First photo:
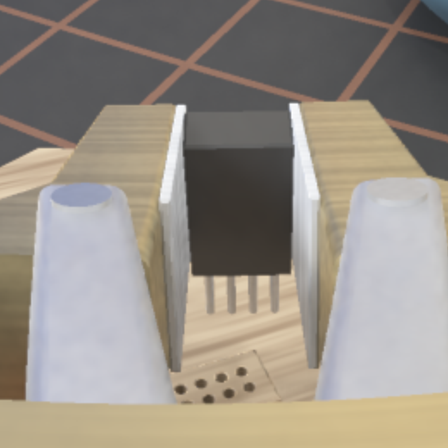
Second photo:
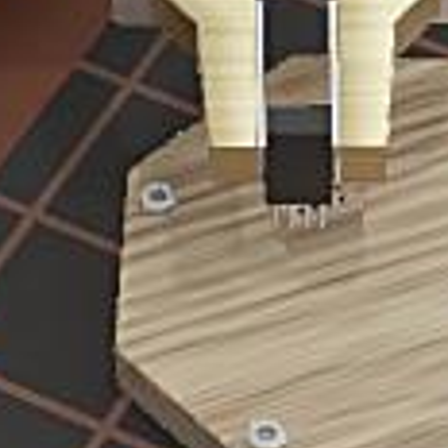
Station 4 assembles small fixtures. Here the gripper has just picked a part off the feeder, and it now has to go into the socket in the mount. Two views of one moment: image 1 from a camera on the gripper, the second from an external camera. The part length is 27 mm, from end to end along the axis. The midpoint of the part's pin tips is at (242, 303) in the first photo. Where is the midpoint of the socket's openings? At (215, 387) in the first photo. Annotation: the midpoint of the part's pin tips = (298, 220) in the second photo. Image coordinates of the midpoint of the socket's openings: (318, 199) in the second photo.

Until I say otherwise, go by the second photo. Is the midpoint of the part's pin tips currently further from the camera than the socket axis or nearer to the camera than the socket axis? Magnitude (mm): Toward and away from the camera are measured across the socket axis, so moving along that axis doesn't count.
9.0 mm nearer

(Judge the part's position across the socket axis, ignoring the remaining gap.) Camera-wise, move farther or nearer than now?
Farther

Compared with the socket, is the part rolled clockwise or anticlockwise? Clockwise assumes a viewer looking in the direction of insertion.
Clockwise

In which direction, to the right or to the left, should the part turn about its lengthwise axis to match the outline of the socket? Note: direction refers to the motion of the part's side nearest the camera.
Right

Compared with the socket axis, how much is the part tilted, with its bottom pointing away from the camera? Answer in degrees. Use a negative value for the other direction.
0.0

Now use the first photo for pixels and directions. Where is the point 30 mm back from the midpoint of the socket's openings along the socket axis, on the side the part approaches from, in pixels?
(203, 201)

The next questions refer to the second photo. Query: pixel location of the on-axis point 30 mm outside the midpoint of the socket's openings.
(318, 85)

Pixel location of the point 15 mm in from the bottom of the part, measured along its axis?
(298, 164)

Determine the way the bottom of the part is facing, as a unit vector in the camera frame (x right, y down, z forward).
[-0.05, 0.60, 0.80]

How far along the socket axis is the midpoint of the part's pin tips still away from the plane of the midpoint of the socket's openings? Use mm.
5.3 mm

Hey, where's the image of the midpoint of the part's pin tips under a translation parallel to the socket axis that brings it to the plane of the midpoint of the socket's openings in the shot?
(299, 240)

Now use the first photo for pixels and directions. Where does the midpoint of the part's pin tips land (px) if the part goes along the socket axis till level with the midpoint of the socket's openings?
(243, 330)

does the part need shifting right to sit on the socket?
no

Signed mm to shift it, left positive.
3.7 mm
